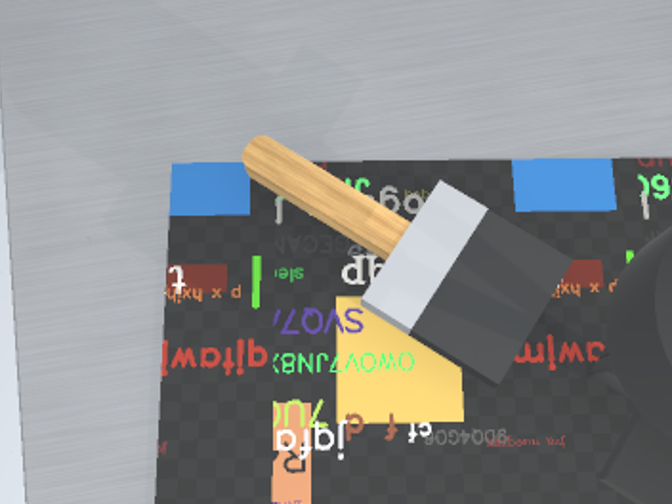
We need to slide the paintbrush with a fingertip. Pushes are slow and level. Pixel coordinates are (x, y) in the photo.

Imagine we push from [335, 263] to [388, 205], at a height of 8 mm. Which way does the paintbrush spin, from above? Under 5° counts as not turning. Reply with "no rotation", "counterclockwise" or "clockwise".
clockwise
